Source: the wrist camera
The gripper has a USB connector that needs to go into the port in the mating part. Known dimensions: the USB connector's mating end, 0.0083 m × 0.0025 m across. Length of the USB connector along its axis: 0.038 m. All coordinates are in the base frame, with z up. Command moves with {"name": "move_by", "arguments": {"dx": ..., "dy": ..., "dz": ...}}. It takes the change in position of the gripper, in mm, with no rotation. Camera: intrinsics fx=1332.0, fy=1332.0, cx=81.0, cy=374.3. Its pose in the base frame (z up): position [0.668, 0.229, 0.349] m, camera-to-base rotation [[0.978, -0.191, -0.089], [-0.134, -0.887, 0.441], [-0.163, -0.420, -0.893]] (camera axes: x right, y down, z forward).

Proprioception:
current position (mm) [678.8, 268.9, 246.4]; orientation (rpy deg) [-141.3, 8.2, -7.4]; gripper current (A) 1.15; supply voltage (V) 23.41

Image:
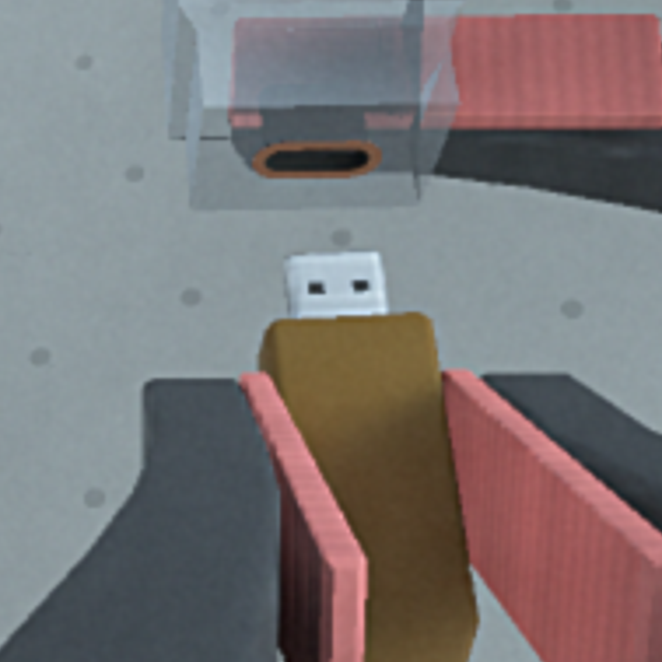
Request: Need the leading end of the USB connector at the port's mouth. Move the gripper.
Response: {"name": "move_by", "arguments": {"dx": 0.7, "dy": 8.9, "dz": 1.3}}
